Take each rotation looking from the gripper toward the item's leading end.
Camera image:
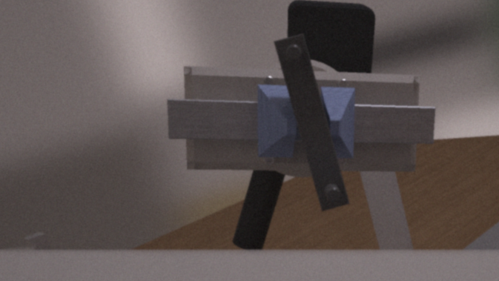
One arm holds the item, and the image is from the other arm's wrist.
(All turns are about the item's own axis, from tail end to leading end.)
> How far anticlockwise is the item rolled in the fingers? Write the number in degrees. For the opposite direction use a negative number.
-16
